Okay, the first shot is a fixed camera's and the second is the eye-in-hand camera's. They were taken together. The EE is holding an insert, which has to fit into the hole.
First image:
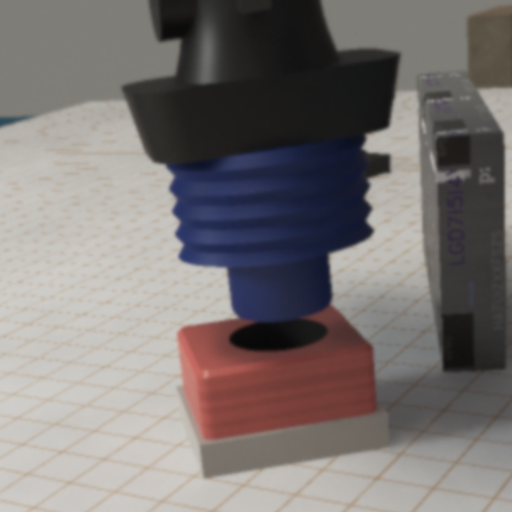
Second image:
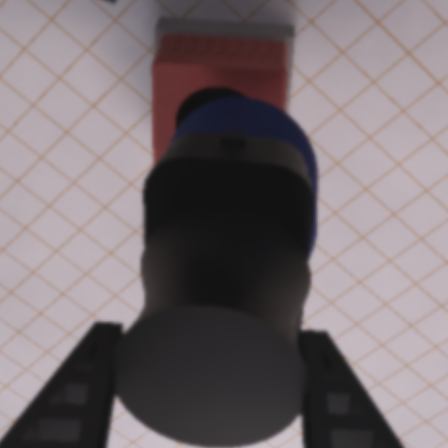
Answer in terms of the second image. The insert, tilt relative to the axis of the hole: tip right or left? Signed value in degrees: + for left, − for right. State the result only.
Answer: -1
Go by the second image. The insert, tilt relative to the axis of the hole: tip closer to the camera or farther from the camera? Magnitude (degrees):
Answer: closer, 1°
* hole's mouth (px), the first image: (278, 334)
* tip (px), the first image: (282, 306)
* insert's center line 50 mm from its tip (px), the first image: (257, 77)
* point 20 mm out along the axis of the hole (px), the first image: (270, 251)
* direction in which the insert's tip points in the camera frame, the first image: [0.13, 0.92, 0.36]
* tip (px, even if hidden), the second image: (245, 144)
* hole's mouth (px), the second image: (218, 125)
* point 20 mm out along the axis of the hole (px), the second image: (211, 165)
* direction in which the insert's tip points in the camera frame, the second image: [0.09, -0.50, 0.86]
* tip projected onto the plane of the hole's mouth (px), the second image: (247, 127)
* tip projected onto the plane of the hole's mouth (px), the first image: (285, 344)
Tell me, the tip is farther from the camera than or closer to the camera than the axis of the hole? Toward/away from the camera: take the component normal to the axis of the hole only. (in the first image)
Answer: closer
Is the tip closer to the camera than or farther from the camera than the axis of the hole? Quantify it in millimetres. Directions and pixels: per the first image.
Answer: closer, 8 mm
